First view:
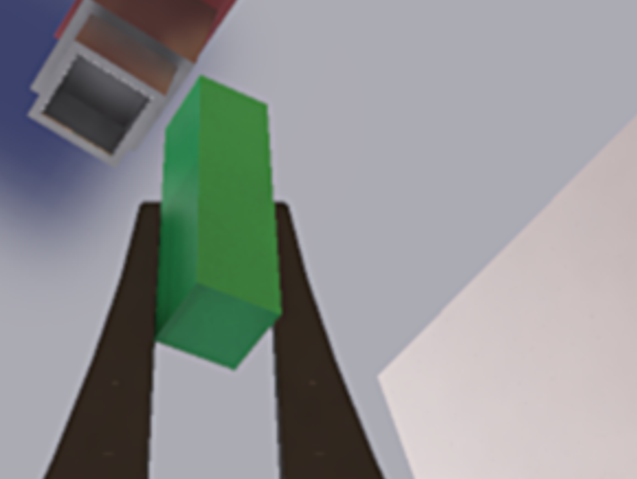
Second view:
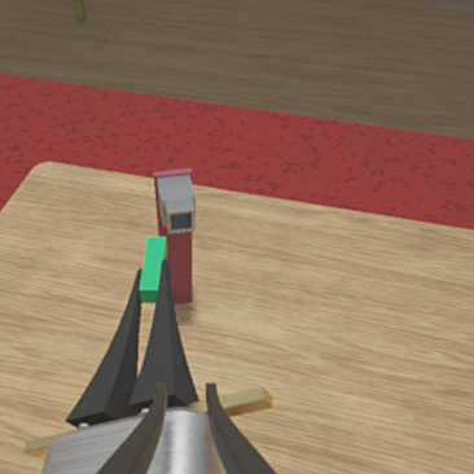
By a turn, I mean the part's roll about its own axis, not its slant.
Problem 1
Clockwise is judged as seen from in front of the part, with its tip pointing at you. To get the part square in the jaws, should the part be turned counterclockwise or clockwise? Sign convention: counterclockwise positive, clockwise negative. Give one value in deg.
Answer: -28
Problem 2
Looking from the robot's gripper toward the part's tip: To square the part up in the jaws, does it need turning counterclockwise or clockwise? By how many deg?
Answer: 28 degrees counterclockwise
